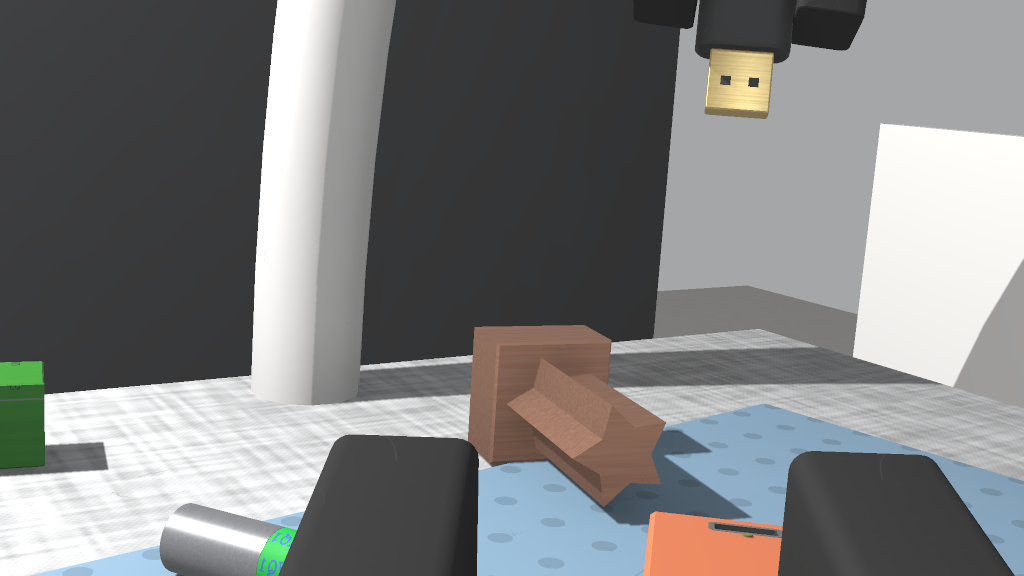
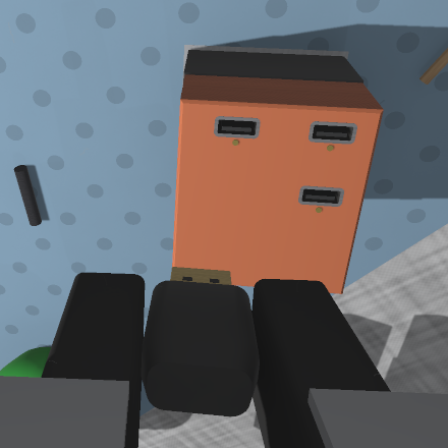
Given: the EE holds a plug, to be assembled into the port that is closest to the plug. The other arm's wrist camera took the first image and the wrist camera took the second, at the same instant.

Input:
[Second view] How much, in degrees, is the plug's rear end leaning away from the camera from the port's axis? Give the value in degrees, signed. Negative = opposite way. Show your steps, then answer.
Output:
If it were straight, the plug would be seen about 35° from end-on
It's seen about 24° from end-on
Its rear end leans 35 - 24 = 11° towards the camera, so its leading end points away from the camera
Answer: -11
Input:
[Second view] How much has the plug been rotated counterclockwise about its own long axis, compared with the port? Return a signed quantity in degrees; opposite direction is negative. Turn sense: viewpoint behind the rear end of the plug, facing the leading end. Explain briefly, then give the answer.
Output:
Across its leading end, its midline runs from (171, 276) to (229, 280)
Matched to the port, that would run from (171, 276) to (229, 280)
So it's rolled about 0°
Answer: 0
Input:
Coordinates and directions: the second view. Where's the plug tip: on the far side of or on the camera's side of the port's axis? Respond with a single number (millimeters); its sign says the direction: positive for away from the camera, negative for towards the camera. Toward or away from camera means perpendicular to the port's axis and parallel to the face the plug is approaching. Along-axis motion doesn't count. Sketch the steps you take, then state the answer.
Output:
The second view: leading end at (200, 278), port at (236, 127)
The first view: leading end at (736, 113), port at (745, 529)
Let g be the gap along the axis, d the offset away from the second view's camera, and s the offset to the right in the second view
s ≈ -9.7 mm
In the second view it looks 30.1 mm out along the axis: 0.35 g + 0.93 d + 0.07 s = 30.1
In the first view it looks 77.6 mm out along the axis: 0.97 g - 0.22 d + 0.04 s = 77.6
Solving: g = 81.0 mm, d = 2.6 mm
Answer: 2.6
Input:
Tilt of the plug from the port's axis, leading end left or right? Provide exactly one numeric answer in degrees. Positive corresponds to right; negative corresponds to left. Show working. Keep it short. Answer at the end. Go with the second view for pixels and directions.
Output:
Leading end at (200, 278)
30 mm back along its center line: (199, 357)
If it were straight, that would be at (195, 386)
The difference has a component of 5.1 px right
At about 6.32 px/mm, that's 5.1 / 6.32 = 0.8 mm
Its rear end leans asin(0.8 / 30) = 2° that way, so its leading end points left
Answer: -2
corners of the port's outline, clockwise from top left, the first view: (714, 523), (776, 530), (778, 536), (714, 529)
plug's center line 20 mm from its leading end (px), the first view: (745, 14)
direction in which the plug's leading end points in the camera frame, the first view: [-0.12, 0.98, -0.14]
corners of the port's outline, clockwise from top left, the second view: (218, 119), (256, 121), (255, 135), (217, 133)
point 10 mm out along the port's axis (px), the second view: (237, 138)
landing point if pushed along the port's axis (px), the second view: (207, 136)
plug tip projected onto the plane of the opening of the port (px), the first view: (698, 528)
